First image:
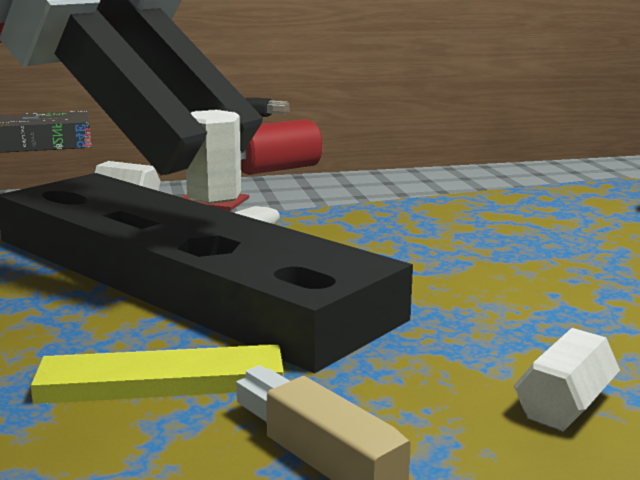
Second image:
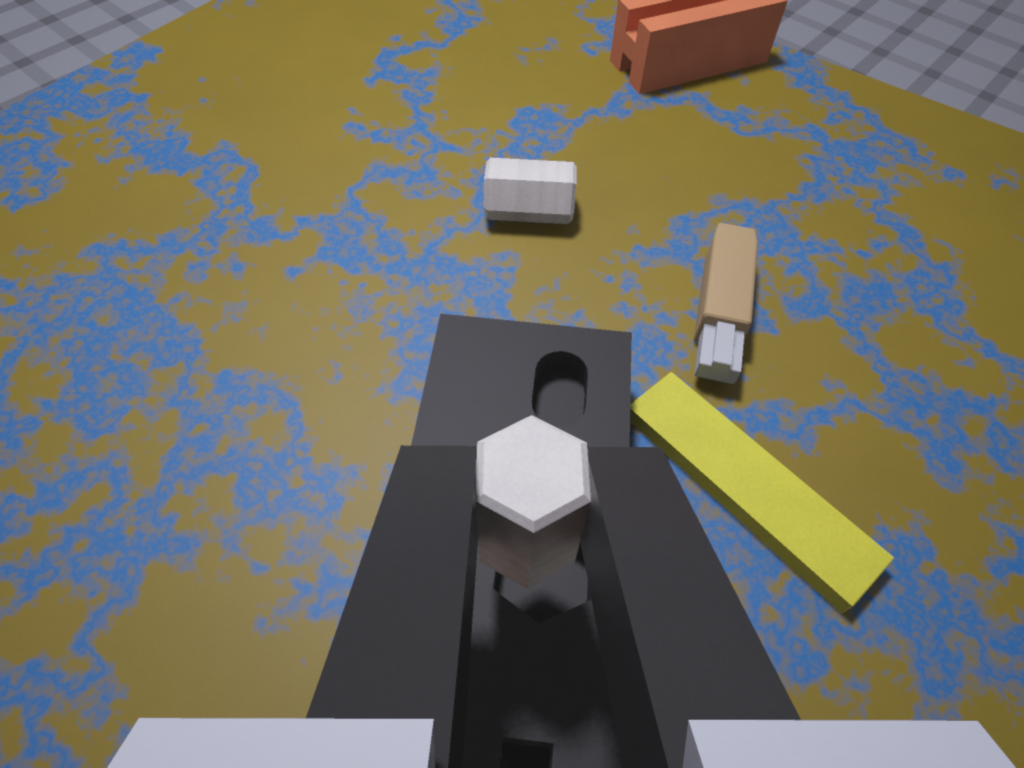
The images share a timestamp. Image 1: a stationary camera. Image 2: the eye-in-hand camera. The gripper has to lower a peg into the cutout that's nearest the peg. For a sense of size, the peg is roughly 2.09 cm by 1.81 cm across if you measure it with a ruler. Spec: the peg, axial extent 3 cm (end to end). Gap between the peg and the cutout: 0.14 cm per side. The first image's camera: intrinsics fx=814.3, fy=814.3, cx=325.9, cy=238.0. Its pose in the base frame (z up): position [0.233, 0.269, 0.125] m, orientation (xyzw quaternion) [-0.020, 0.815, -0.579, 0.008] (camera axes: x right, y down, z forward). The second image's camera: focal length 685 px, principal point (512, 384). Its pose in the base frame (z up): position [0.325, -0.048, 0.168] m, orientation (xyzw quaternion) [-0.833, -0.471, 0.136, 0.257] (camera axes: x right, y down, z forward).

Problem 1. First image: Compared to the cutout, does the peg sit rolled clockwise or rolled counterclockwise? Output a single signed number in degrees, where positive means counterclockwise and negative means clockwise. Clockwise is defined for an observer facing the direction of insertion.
+6
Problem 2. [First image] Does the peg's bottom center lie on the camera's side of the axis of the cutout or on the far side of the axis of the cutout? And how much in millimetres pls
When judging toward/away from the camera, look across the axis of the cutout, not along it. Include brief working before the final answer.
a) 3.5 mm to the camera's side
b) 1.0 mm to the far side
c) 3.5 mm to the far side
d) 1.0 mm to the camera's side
The first image: bottom at (214, 196), cutout at (209, 245)
The second image: bottom at (526, 538), cutout at (543, 566)
Let g be the gap along the axis, d the offset away from the first image's camera, and s the offset to the right in the first image
s ≈ 2.7 mm
In the first image it looks 17.9 mm out along the axis: 0.94 g + 0.34 d = 17.9
In the second image it looks 4.8 mm out along the axis: 0.33 g - 0.75 d + 0.58 s = 4.8
Solving: g = 17.8 mm, d = 3.5 mm
Answer: c
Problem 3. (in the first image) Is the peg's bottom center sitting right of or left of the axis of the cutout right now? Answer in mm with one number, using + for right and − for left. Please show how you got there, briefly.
Bottom at (214, 196), cutout at (209, 245)
Gap along the axis ≈ 17.8 mm
Pushed straight in, it lands at (216, 242)
Its miss has a component of 7.2 px right
Scale that way ≈ 2.7 px/mm
Offset = 7.2 / 2.7 = 2.7 mm
Answer: +2.7
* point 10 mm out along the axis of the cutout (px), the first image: (208, 220)
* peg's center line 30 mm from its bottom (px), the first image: (211, 116)
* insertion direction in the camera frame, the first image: [-0.01, 0.94, 0.33]
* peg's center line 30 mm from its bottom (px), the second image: (532, 469)
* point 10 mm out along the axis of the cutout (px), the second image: (546, 550)
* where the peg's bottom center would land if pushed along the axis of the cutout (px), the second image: (524, 568)
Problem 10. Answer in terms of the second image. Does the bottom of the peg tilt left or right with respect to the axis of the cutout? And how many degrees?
0°
